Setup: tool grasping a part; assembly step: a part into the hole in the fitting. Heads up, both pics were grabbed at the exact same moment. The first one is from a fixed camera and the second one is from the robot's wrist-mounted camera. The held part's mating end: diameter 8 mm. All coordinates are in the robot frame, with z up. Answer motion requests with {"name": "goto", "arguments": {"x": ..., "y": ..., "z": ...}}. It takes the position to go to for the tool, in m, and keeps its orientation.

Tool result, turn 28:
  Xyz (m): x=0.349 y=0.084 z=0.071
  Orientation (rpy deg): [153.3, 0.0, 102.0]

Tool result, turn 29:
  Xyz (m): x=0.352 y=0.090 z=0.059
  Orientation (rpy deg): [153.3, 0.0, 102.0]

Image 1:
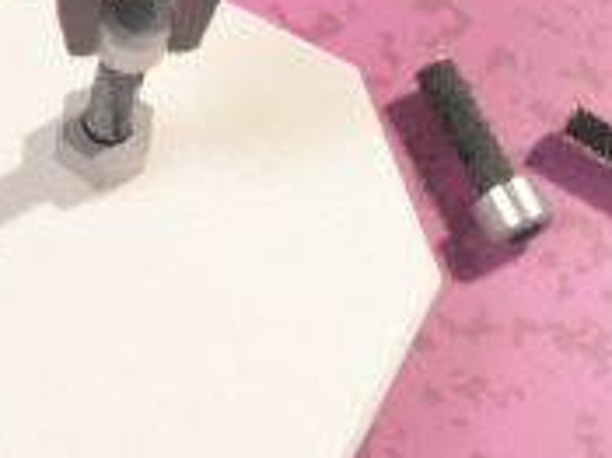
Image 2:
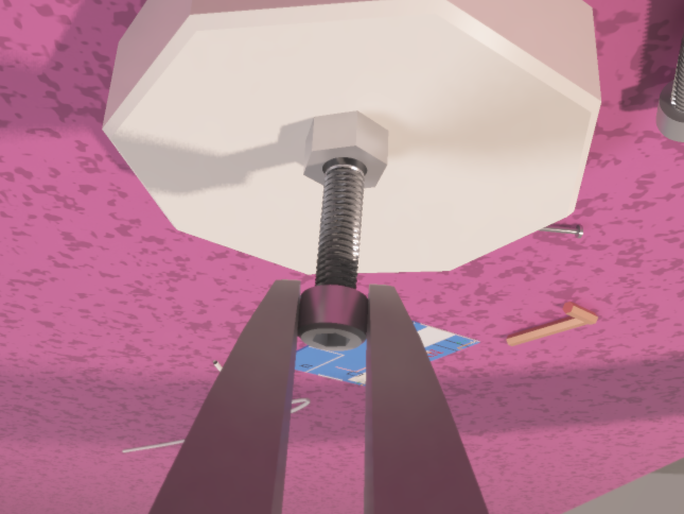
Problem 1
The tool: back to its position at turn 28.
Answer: {"name": "goto", "arguments": {"x": 0.349, "y": 0.084, "z": 0.071}}

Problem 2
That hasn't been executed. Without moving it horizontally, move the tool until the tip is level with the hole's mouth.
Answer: {"name": "goto", "arguments": {"x": 0.352, "y": 0.090, "z": 0.058}}
